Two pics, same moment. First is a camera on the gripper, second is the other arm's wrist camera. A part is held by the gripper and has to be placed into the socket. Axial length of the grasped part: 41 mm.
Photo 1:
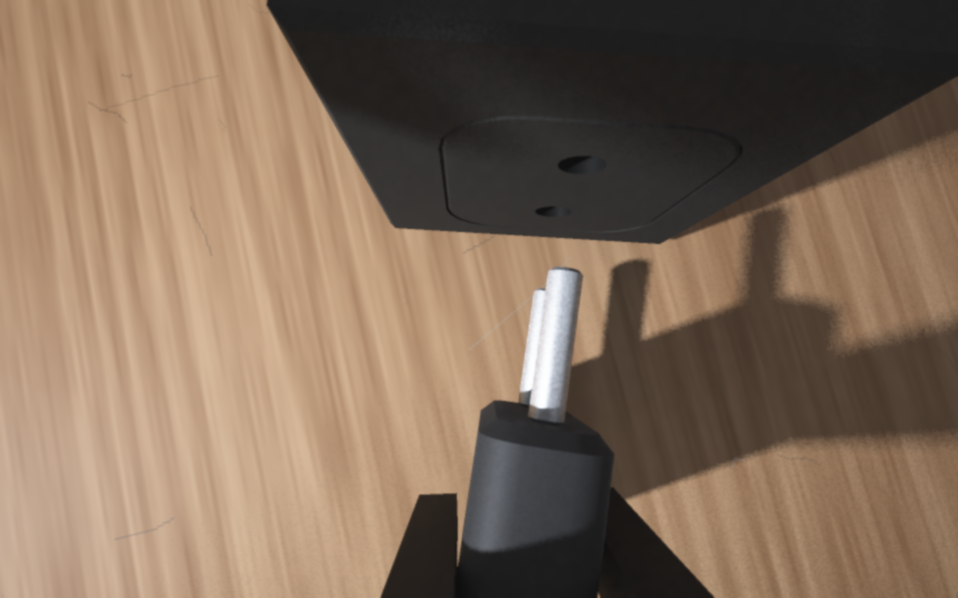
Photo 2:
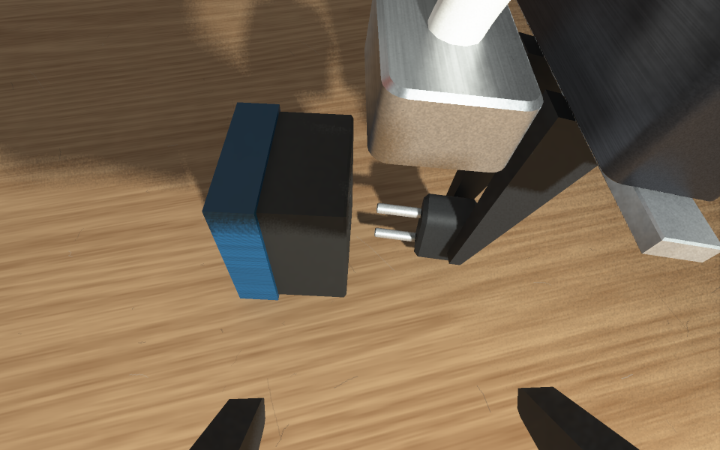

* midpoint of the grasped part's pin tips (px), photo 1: [555, 281]

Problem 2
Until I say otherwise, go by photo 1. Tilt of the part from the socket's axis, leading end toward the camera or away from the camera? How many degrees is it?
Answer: away, 1°

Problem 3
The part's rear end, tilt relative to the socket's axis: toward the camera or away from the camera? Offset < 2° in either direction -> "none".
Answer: none
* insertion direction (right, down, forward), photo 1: [0.05, -0.99, 0.11]
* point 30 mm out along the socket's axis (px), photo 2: [420, 214]
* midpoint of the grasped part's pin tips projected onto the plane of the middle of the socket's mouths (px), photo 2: [350, 219]
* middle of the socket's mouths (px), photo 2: [350, 211]
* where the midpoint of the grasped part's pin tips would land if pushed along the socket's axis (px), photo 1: [558, 205]

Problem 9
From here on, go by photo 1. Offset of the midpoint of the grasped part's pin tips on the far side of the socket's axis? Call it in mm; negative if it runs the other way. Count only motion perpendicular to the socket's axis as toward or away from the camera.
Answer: 6.0

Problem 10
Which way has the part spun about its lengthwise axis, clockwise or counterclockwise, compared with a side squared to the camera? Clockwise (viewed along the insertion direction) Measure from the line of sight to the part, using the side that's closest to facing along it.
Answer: clockwise

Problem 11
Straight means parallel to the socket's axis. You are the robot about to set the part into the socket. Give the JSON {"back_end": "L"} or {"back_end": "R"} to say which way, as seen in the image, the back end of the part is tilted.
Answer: {"back_end": "L"}

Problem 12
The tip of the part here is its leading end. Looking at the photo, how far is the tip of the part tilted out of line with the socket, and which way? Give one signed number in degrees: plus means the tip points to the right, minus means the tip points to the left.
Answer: 5°
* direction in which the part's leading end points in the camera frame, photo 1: [0.15, -0.98, 0.11]
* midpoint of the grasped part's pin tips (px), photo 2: [375, 220]
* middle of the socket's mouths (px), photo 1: [565, 191]

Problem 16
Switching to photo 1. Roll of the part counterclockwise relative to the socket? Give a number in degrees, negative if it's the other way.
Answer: 2

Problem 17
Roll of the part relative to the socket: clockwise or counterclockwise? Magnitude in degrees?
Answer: counterclockwise, 2°
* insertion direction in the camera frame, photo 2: [-1.00, -0.05, 0.01]
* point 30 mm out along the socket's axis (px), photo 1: [557, 419]

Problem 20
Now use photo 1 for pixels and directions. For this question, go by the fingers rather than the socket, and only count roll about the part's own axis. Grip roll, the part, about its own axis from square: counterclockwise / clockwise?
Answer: counterclockwise
